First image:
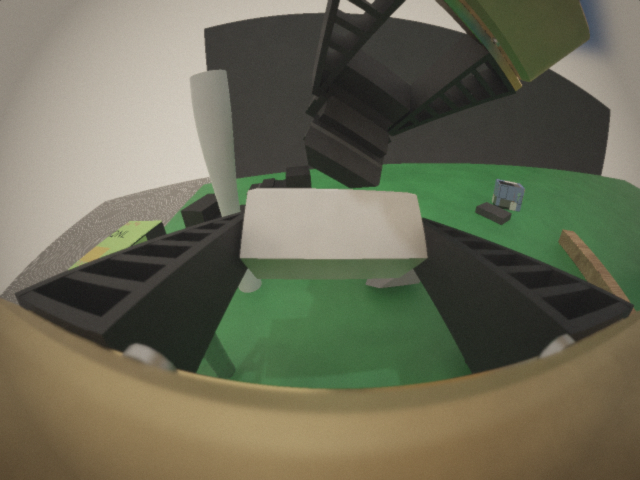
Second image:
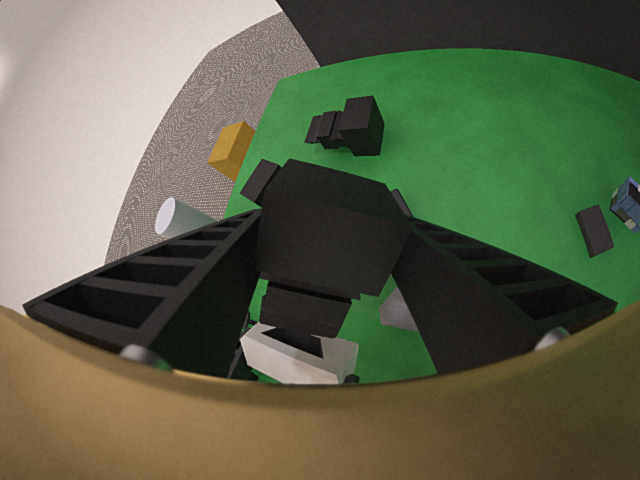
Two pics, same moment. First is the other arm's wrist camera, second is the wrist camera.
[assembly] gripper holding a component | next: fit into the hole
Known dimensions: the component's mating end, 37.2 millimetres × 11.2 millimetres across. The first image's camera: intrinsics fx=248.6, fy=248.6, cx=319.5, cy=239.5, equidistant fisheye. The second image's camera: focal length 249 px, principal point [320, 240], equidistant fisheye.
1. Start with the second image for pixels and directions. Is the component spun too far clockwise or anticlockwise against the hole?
anticlockwise
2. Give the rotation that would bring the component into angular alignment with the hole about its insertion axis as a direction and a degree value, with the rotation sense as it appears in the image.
clockwise 25 deg
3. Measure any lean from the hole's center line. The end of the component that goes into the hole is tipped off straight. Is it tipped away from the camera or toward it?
away
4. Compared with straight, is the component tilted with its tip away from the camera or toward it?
It's tilted with its tip away from the camera.
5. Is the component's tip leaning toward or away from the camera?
It's leaning away from the camera.
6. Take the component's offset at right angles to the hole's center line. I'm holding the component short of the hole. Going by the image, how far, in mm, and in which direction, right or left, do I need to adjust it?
2 mm, left
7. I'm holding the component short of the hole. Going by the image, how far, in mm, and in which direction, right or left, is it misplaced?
2 mm, right
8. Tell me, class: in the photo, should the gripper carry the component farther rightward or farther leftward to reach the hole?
It should carry it farther leftward.
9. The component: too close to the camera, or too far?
Too close
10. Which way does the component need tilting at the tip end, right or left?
Right
